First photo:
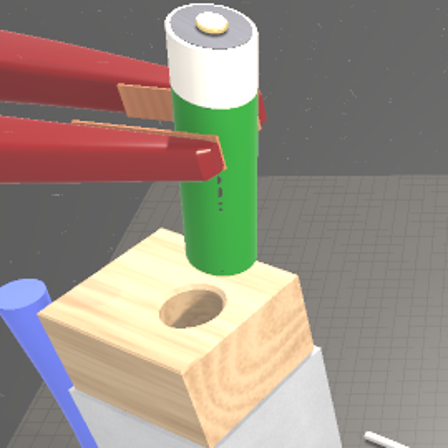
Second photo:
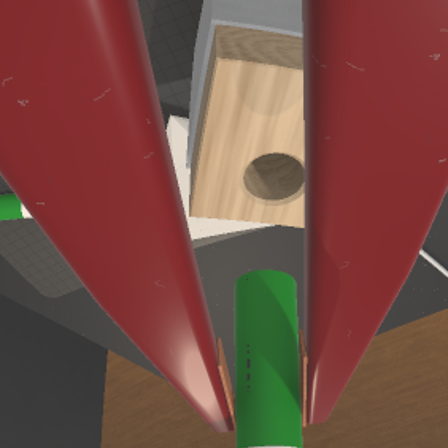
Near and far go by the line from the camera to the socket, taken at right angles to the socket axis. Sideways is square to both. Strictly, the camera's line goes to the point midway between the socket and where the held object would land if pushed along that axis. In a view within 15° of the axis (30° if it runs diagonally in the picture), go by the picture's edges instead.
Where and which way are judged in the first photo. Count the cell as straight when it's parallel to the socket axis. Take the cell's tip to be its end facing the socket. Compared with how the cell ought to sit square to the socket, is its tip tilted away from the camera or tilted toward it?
Away from the camera
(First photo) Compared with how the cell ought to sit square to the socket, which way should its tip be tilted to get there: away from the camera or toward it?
Toward it
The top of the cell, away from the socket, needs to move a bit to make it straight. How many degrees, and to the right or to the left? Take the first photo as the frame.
9° to the left
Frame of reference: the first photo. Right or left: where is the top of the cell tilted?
right
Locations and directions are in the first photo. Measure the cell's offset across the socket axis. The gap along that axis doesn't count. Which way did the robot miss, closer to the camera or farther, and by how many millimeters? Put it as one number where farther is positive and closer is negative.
-17 mm
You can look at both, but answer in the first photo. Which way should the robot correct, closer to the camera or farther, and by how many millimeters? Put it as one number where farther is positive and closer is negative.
+17 mm
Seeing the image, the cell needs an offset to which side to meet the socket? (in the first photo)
The left
